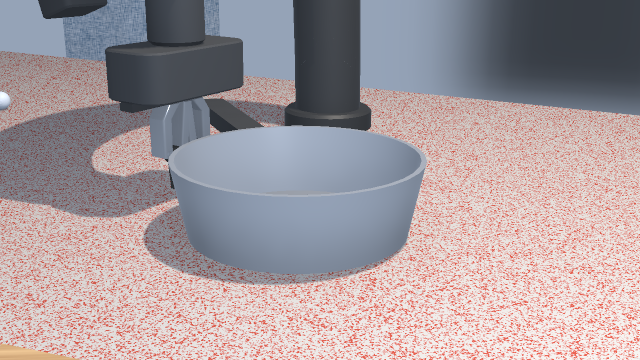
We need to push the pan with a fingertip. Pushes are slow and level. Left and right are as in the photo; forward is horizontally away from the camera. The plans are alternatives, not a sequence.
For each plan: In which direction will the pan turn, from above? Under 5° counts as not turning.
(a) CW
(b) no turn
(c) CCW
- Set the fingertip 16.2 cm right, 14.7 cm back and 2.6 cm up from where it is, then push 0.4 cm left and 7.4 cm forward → c
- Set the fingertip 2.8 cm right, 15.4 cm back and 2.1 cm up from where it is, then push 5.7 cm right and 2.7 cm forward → c
